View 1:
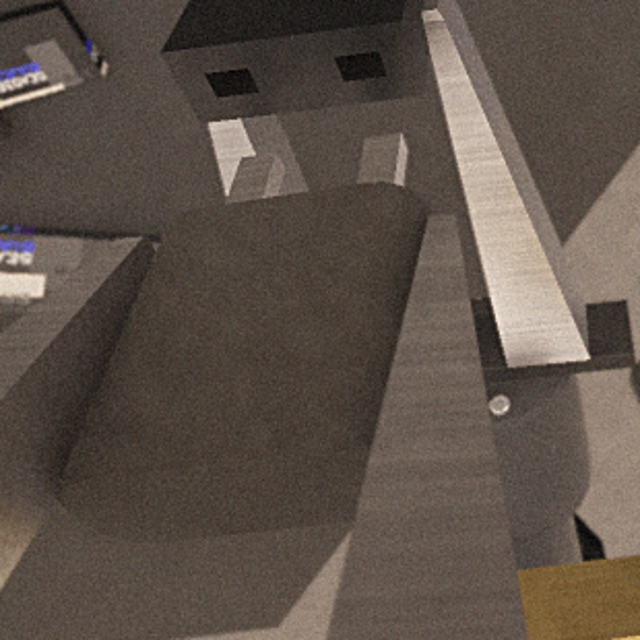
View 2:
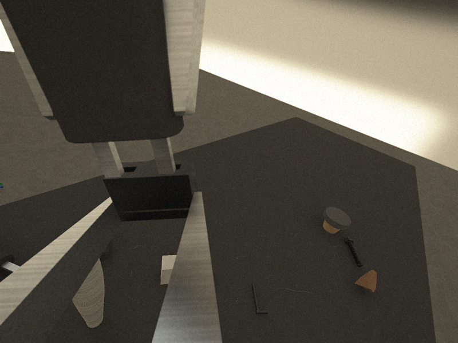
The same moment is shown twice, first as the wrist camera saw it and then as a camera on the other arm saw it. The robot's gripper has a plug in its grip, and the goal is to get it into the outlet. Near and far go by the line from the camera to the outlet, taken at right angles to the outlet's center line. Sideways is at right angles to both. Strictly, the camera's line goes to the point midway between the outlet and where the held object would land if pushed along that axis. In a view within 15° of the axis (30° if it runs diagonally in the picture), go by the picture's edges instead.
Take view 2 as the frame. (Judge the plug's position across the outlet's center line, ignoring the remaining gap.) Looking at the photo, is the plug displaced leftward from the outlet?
Yes
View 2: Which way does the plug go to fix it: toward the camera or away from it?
Away from the camera, 12.6 mm.
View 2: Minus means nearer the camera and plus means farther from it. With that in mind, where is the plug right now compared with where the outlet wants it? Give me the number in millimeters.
-12.6 mm
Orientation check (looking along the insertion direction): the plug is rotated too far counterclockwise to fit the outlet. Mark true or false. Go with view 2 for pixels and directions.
True
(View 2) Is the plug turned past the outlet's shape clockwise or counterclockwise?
counterclockwise
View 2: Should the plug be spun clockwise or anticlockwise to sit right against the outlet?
clockwise
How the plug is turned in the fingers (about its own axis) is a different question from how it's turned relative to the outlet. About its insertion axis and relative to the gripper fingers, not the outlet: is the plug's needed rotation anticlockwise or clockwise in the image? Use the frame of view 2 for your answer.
clockwise
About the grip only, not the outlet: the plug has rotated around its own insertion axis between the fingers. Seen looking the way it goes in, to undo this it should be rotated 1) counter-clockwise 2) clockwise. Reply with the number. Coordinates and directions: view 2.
2
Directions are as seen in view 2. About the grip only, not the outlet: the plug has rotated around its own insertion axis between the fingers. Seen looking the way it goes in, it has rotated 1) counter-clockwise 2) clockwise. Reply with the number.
1
